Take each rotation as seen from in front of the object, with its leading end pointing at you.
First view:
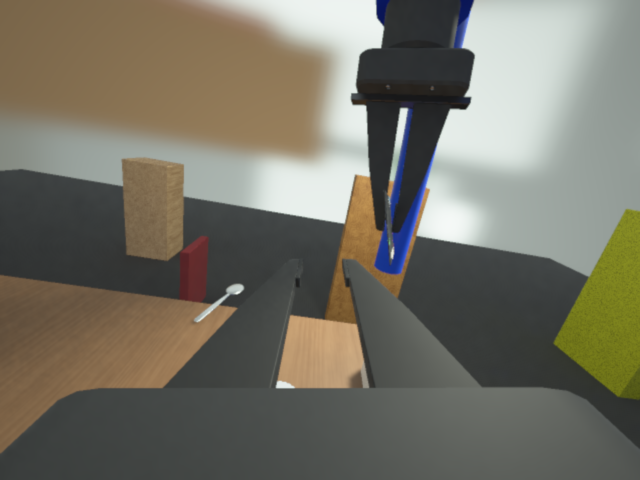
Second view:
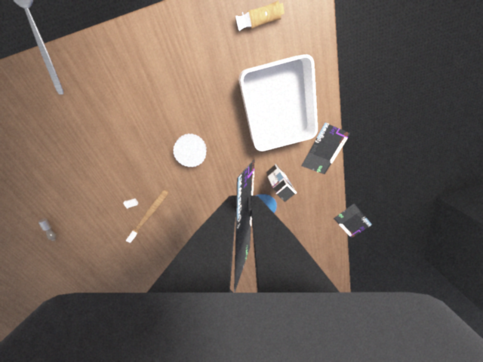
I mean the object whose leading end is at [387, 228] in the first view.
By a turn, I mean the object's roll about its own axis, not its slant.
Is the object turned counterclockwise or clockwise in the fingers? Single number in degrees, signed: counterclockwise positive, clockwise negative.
13.0
